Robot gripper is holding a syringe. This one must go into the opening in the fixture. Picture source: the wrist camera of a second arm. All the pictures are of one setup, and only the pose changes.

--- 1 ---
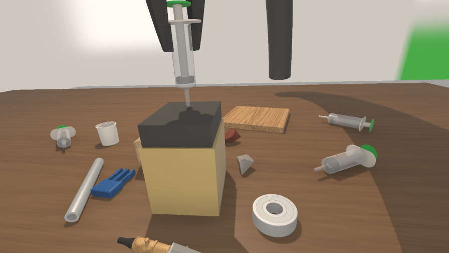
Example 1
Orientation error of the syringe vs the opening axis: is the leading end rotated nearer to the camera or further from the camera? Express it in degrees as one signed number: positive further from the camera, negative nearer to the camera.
0
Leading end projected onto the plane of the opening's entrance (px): (188, 108)

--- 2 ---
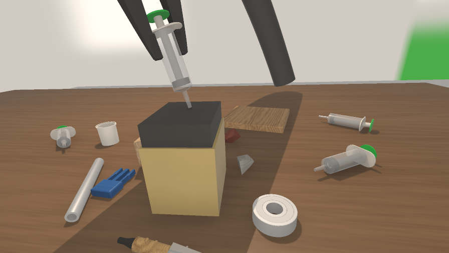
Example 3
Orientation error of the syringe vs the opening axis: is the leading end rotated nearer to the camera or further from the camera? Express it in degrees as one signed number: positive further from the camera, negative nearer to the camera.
-12
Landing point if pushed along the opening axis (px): (190, 108)
